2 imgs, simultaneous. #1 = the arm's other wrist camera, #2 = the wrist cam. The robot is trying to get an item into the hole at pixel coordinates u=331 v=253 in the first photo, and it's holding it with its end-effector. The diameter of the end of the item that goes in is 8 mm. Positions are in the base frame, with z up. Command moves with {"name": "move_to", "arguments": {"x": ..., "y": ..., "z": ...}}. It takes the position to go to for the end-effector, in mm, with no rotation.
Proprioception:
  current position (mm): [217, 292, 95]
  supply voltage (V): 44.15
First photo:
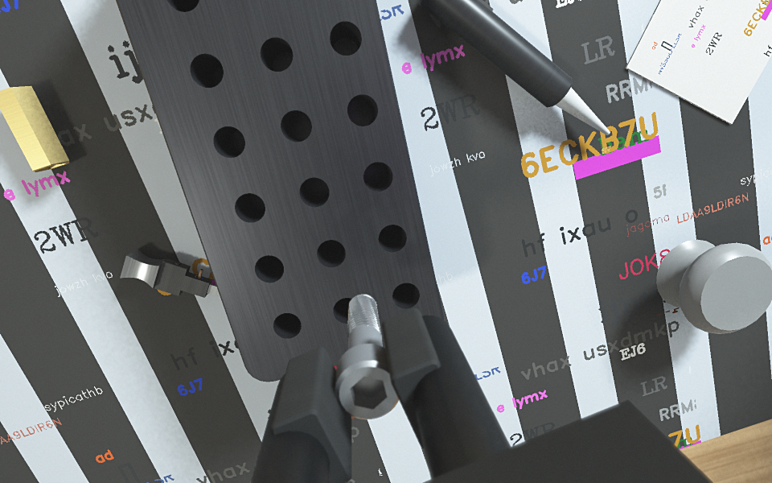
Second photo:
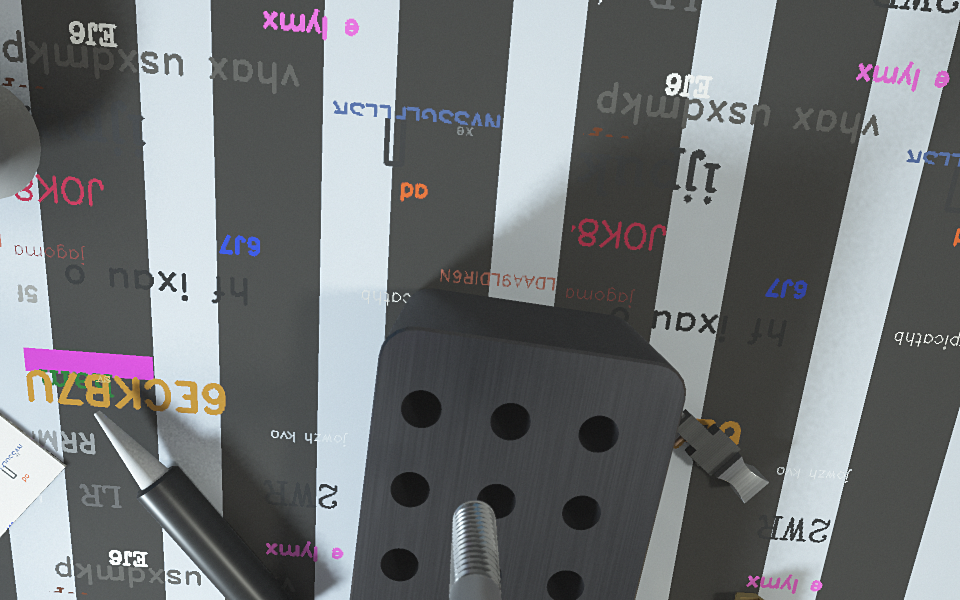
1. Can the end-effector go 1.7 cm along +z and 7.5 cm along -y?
{"name": "move_to", "arguments": {"x": 217, "y": 217, "z": 112}}
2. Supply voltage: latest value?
44.15 V
